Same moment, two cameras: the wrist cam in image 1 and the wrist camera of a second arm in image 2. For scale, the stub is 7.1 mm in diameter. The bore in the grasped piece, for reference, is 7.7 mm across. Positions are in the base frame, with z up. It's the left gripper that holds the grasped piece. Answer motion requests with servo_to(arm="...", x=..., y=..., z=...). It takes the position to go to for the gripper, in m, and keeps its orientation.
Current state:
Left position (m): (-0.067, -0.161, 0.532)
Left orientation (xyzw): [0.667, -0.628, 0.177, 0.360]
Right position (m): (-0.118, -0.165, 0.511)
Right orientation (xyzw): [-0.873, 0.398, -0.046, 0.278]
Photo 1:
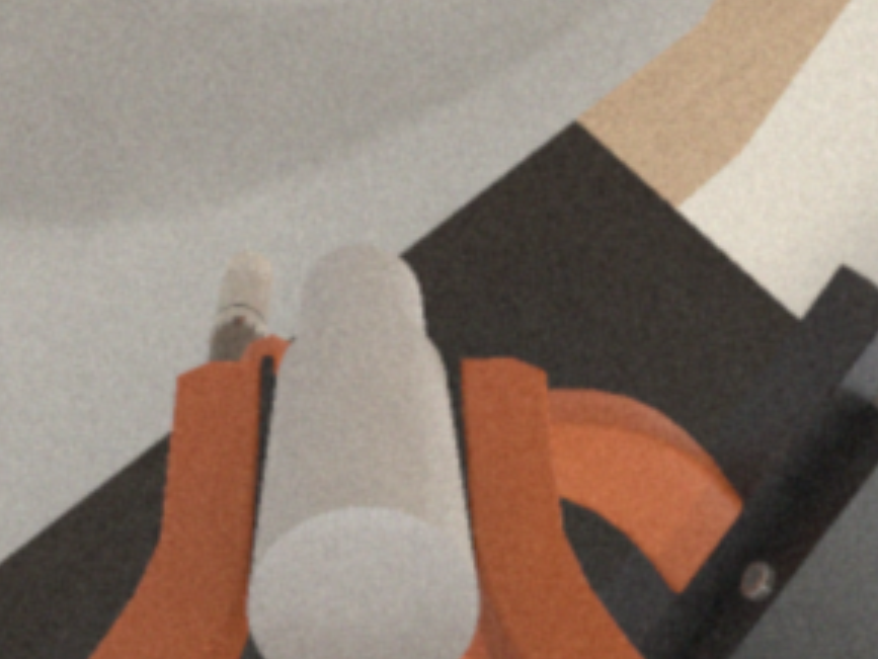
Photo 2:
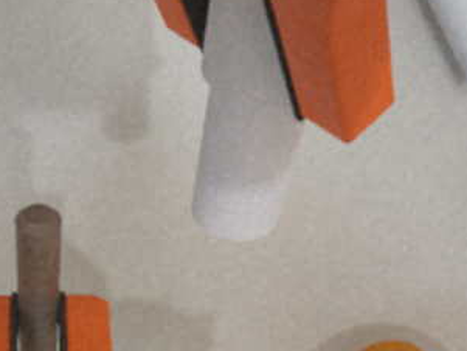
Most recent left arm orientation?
[0.667, -0.628, 0.177, 0.360]
